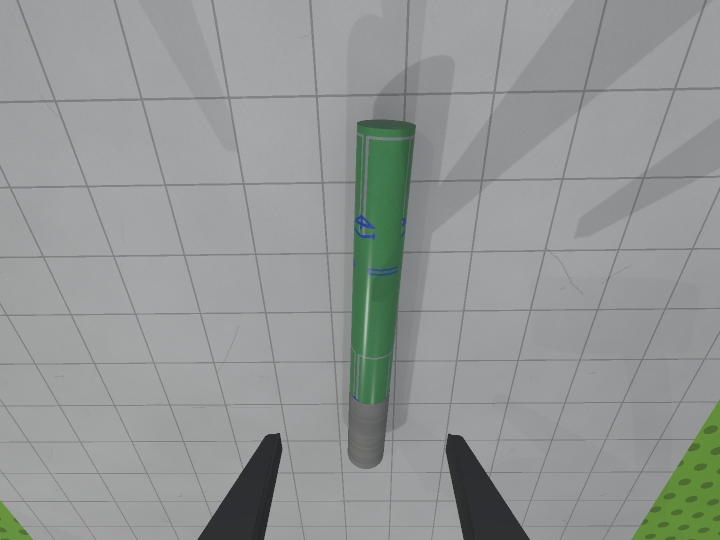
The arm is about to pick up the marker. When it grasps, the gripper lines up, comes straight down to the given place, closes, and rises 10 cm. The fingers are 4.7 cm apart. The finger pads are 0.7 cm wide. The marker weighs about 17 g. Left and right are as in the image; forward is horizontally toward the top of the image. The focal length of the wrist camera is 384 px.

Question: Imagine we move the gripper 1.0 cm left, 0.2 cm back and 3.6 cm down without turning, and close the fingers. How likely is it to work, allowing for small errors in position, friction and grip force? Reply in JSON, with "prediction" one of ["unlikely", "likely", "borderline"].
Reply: {"prediction": "borderline"}
